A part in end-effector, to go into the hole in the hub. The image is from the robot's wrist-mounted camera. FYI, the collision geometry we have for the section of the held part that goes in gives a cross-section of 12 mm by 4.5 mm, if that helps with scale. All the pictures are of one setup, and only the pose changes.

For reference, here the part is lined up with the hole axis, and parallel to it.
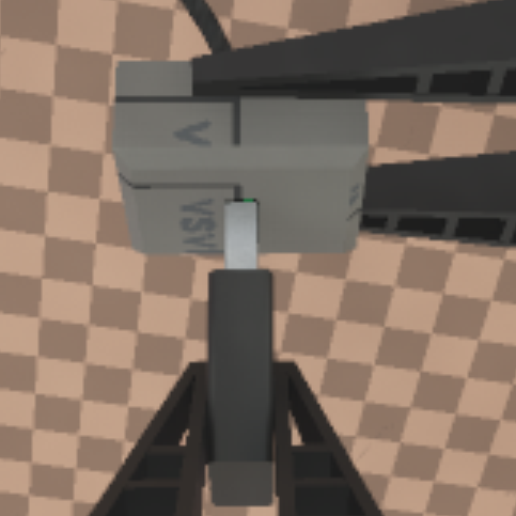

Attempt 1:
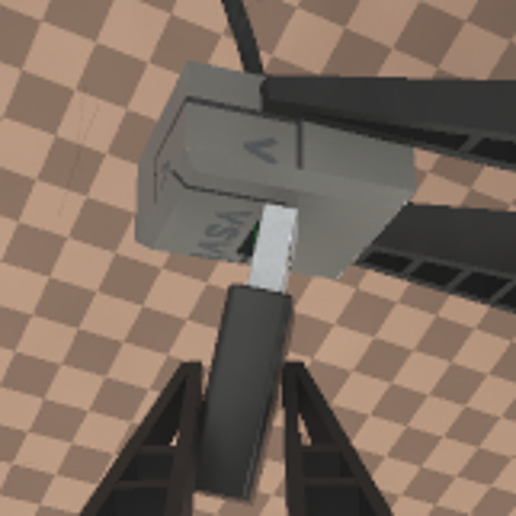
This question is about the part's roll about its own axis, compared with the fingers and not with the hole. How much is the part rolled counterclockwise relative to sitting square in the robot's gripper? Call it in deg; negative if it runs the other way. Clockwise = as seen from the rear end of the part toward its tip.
2
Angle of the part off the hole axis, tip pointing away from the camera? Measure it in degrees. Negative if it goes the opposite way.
-15
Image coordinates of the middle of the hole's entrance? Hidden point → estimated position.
(263, 237)
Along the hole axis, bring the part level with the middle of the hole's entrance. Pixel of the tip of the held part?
(282, 197)
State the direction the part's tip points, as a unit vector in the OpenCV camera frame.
[0.21, -0.97, 0.15]

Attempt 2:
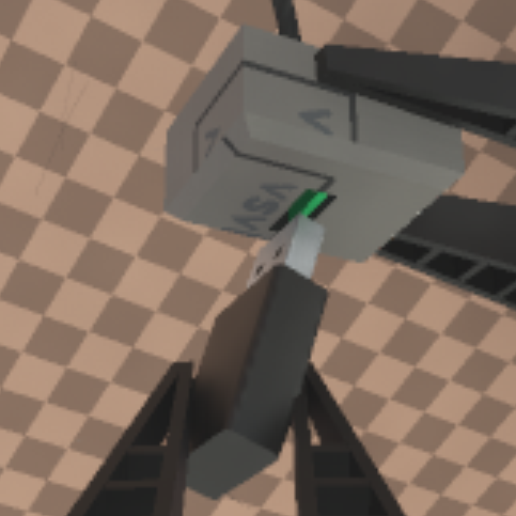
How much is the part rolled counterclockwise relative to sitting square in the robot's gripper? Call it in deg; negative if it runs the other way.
-31
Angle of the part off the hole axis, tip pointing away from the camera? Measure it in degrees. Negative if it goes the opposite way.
11
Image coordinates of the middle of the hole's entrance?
(302, 213)
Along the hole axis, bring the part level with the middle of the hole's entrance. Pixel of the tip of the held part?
(291, 229)
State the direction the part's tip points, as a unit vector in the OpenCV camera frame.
[0.24, -0.79, 0.56]

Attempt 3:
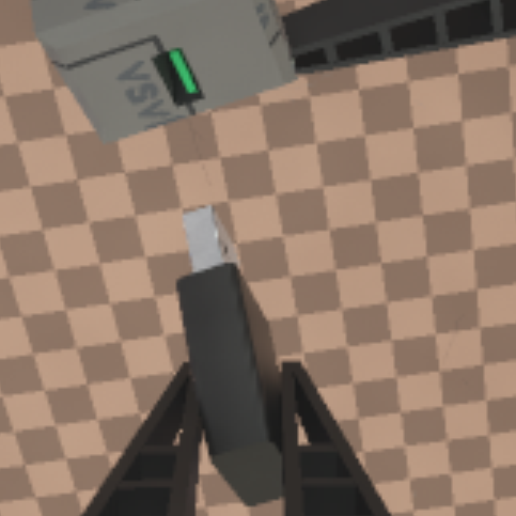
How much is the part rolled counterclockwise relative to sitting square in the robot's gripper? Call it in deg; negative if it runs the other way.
15
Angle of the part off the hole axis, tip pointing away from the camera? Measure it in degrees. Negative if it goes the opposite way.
0
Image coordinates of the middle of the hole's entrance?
(178, 78)
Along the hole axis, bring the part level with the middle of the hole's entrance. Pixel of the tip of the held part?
(177, 78)
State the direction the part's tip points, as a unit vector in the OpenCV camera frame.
[-0.19, -0.85, 0.50]

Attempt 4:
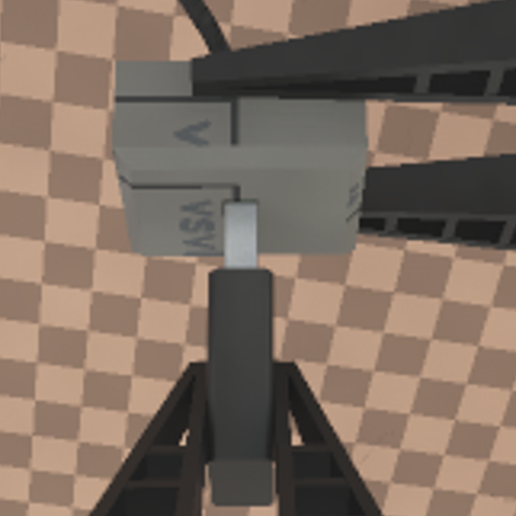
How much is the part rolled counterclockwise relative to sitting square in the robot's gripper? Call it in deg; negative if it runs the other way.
0
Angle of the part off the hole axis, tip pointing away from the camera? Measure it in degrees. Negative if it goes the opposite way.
0
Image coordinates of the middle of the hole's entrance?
(241, 223)
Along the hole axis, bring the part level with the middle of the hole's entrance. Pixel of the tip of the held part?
(242, 223)
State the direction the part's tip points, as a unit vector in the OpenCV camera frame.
[-0.01, -0.90, 0.43]

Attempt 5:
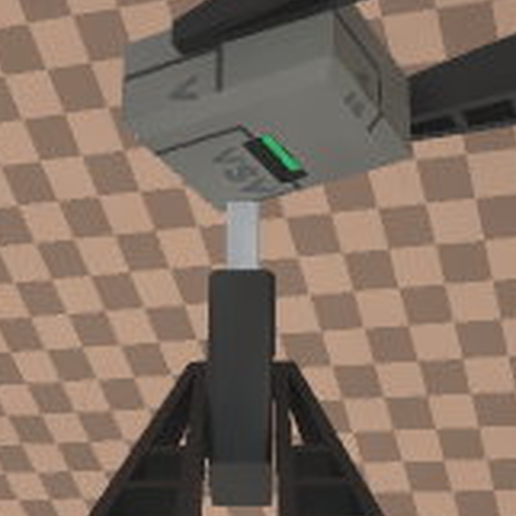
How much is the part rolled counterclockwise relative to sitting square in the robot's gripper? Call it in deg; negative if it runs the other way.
0
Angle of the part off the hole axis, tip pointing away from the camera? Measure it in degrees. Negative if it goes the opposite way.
0
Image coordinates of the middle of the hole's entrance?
(275, 160)
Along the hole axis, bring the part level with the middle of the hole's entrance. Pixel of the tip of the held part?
(244, 154)
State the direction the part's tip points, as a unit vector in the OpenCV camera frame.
[0.00, -0.91, 0.41]

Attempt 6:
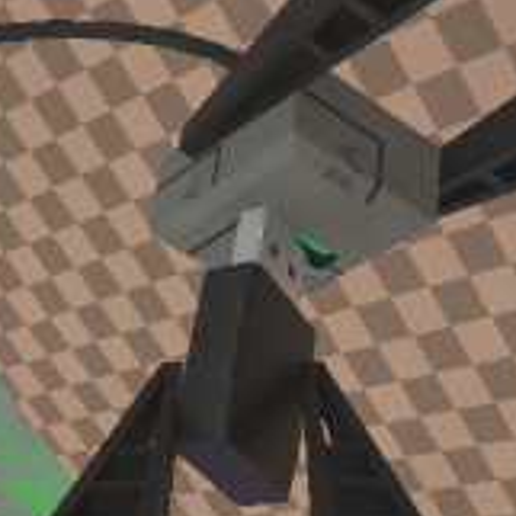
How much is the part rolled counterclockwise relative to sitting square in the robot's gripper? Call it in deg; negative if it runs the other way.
29
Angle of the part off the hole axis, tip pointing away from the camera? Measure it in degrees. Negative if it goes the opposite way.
2
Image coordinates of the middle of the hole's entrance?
(298, 246)
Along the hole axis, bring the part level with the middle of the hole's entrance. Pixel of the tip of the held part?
(275, 227)
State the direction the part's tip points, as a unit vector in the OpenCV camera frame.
[0.14, -0.84, 0.53]

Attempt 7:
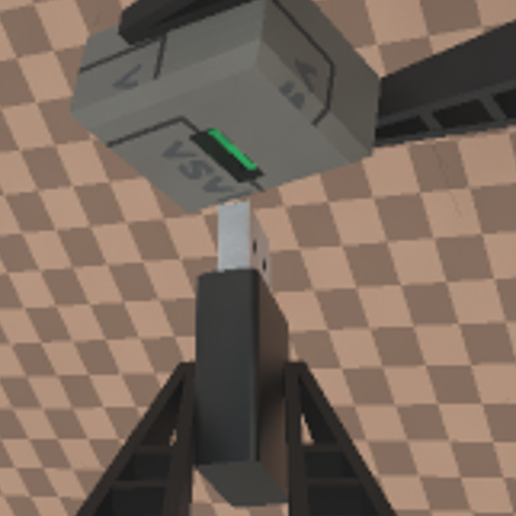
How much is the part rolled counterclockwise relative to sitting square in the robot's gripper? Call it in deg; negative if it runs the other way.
14
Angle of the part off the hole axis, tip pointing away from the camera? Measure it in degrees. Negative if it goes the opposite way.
-2
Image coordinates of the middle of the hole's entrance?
(227, 156)
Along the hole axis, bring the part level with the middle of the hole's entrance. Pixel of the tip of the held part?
(251, 176)
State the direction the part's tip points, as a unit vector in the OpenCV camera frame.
[-0.02, -0.91, 0.42]
